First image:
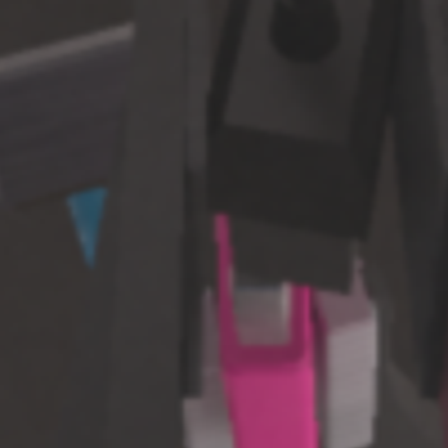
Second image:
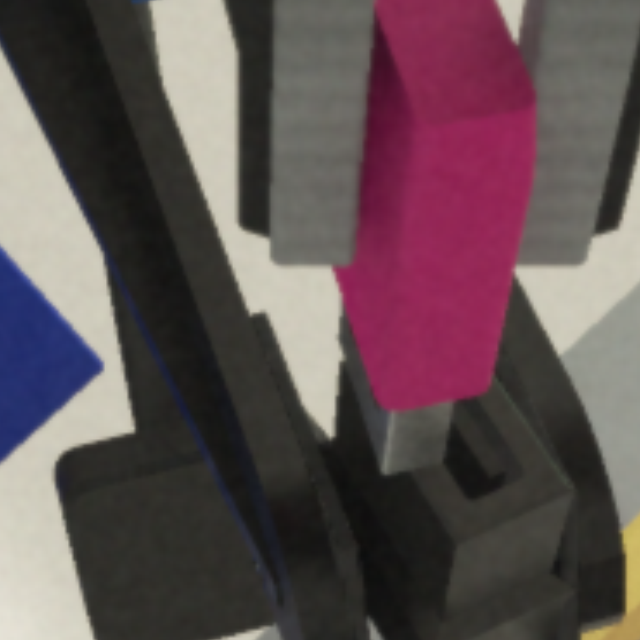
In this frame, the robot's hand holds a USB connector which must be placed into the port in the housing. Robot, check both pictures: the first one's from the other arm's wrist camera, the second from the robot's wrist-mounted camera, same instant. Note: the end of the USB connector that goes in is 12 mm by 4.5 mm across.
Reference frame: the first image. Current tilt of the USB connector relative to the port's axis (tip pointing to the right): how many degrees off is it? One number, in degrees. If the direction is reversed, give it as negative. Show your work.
Tip at [256, 218]
30 mm back along its center line: [270, 352]
If it were straight, that would be at [267, 352]
The difference has a component of 3.2 px to the right
At about 10.46 px/mm, that's 3.2 / 10.46 = 0.3 mm
Its tail end leans asin(0.3 / 30) = 1° that way, so its tip points to the left
Answer: -1
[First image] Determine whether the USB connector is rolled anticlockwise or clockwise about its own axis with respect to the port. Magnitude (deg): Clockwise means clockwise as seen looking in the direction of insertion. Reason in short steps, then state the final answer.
Across its tip, its midline runs from [229, 219] to [282, 217]
Matched to the port, that would run from [229, 213] to [282, 223]
So it's rolled about 13° clockwise
Answer: 13 degrees clockwise
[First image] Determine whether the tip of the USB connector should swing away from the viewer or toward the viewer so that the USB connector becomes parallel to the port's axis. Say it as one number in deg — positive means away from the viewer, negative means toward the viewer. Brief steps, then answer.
Tip at [256, 218]
30 mm back along its center line: [270, 352]
If it were straight, that would be at [267, 352]
The difference has a component of 0.7 px toward the viewer
At about 10.79 px/mm, that's 0.7 / 10.79 = 0.1 mm
Its tail end leans asin(0.1 / 30) = 0° that way
Answer: 0
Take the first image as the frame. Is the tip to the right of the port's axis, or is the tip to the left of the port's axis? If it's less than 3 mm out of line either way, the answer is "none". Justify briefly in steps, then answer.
Tip at [256, 218], port at [310, 185]
Gap along the axis ≈ 2.7 mm
Pushed straight in, it lands at [254, 204]
Its miss has a component of 56.8 px to the left
Scale that way ≈ 11.99 px/mm
Offset = 56.8 / 11.99 = 4.7 mm
Answer: left
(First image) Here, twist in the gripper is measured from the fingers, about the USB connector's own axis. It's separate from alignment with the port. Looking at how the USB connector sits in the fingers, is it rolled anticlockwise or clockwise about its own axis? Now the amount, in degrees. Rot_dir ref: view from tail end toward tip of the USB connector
14 degrees anticlockwise
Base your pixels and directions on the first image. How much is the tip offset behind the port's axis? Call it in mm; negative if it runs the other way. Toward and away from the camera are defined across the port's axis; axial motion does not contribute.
-1.3
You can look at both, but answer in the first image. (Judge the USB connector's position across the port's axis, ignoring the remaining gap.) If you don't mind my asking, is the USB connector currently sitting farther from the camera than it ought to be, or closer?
closer
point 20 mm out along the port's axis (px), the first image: [313, 281]
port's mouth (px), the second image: [454, 422]
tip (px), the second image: [389, 399]
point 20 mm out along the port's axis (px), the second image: [481, 266]
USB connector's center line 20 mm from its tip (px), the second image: [411, 238]
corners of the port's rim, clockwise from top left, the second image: [383, 370], [440, 345], [528, 475], [469, 503]
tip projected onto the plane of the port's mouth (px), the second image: [386, 419]
